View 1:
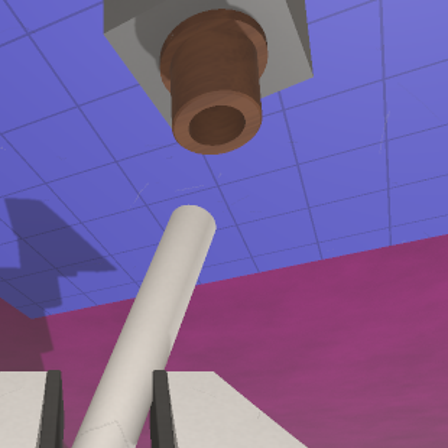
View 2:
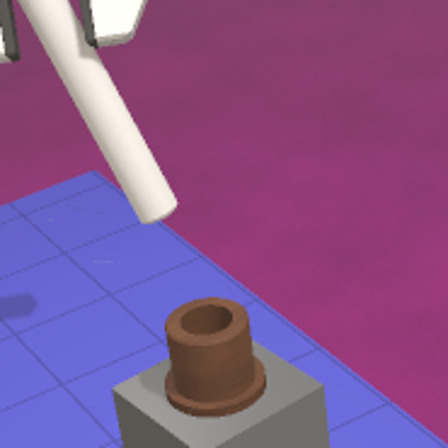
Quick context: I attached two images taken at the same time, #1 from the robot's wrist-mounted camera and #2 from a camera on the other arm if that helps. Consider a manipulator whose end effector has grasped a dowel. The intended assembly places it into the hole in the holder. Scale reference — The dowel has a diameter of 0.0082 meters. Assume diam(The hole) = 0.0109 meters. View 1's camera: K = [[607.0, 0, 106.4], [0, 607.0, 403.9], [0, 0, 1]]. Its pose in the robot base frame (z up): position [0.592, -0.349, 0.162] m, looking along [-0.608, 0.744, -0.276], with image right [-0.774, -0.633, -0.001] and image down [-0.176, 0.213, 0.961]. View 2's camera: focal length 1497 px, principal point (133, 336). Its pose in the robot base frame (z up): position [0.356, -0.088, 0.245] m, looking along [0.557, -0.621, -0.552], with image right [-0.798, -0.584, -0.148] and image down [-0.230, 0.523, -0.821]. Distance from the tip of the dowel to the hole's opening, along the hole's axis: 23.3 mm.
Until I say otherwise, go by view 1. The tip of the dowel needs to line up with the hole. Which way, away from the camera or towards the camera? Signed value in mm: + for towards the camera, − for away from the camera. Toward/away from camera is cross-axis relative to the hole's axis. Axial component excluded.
-4.8

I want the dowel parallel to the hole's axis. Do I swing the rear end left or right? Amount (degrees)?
Right, 16 degrees

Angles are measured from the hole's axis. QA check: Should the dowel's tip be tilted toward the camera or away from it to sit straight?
The tip should be tilted 18° toward the camera.

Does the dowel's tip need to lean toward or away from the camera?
It needs to lean toward the camera.
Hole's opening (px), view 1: (216, 126)
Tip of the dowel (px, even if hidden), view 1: (194, 221)
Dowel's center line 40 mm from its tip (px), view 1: (120, 404)
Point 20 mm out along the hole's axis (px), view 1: (222, 217)
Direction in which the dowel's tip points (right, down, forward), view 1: [0.33, -0.81, 0.48]
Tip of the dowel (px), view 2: (161, 215)
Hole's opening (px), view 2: (206, 319)
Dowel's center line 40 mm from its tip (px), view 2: (61, 33)
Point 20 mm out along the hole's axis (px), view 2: (193, 234)
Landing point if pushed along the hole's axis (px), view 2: (176, 314)
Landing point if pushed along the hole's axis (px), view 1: (189, 111)

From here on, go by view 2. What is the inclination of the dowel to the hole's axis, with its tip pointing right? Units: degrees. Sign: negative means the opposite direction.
19
